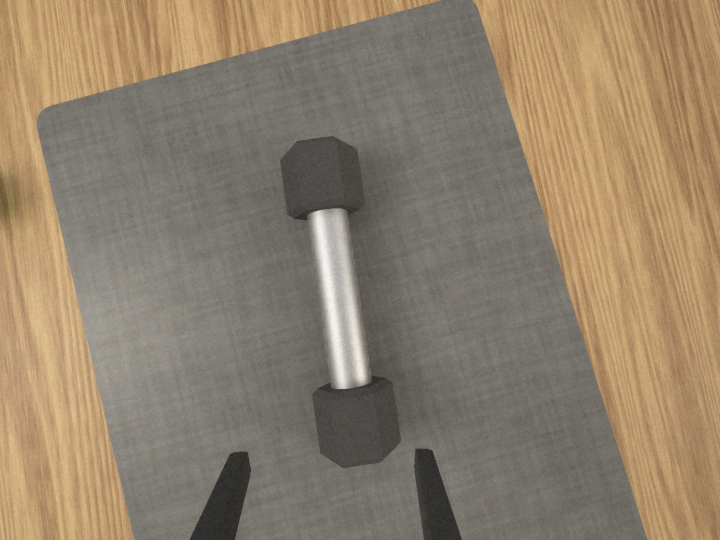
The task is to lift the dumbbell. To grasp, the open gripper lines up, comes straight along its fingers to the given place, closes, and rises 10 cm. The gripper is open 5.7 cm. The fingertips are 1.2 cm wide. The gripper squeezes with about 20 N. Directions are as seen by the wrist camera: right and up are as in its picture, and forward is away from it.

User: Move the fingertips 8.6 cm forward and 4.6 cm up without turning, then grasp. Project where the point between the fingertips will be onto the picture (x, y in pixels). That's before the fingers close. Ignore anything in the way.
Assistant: (342, 304)

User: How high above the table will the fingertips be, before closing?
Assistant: 2.9 cm

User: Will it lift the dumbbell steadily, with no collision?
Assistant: No
